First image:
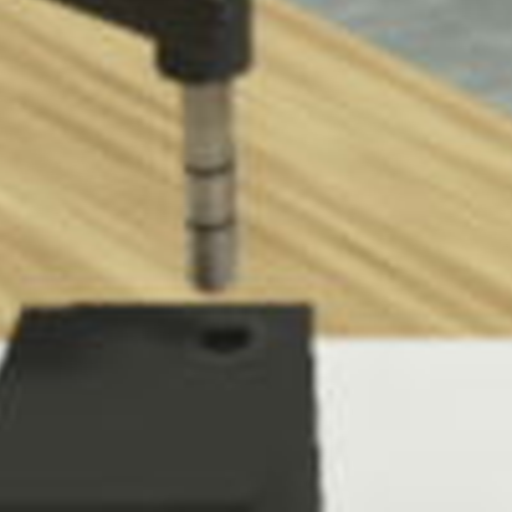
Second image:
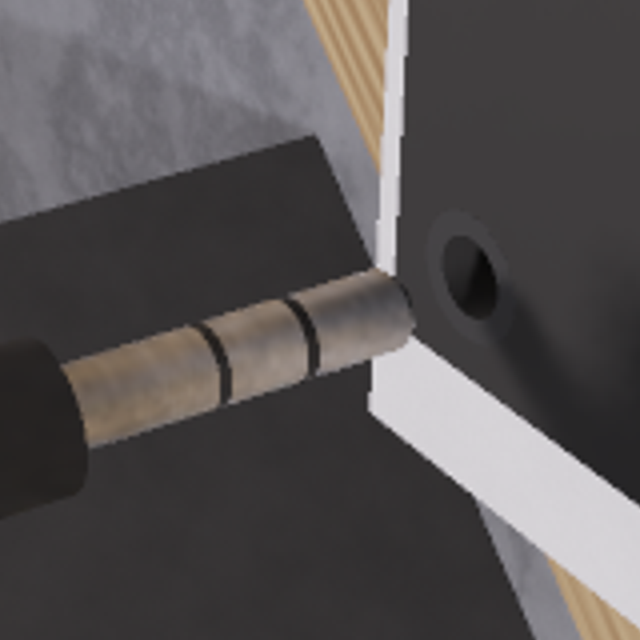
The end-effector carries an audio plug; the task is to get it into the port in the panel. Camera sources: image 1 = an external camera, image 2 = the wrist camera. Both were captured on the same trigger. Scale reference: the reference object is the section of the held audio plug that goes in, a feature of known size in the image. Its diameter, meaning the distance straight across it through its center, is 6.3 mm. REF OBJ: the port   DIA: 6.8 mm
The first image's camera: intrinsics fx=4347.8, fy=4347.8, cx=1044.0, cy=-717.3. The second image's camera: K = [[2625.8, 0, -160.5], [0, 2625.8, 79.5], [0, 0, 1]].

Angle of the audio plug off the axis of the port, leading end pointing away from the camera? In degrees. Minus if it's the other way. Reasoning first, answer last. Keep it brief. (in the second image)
Leading end at (397, 305)
30 mm back along its center line: (47, 415)
If it were straight, that would be at (51, 414)
The difference has a component of 4.3 px farther from the camera
At about 5.67 px/mm, that's 4.3 / 5.67 = 0.8 mm
Its tail end leans asin(0.8 / 30) = 2° that way, so its leading end points closer to the camera
So: -2

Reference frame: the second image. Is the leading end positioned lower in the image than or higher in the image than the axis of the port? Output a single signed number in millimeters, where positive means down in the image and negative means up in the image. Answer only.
0.4

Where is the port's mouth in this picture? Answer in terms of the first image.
(226, 339)

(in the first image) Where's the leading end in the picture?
(212, 285)

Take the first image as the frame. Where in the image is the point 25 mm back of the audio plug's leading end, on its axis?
(206, 101)

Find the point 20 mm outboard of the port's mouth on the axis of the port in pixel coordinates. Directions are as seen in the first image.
(217, 194)

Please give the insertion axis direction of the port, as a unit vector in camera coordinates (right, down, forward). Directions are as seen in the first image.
[0.00, 0.96, 0.29]

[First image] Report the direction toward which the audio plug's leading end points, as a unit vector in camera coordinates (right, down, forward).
[-0.02, 0.96, 0.28]

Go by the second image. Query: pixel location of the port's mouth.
(470, 277)

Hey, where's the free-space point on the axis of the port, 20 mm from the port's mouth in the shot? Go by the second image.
(251, 346)

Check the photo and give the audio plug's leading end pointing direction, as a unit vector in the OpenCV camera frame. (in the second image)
[0.91, -0.23, 0.34]

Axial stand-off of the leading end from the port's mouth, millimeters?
7.7 mm

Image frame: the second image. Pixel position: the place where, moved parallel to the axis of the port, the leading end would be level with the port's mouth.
(480, 279)

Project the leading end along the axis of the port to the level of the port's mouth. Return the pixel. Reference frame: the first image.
(216, 340)
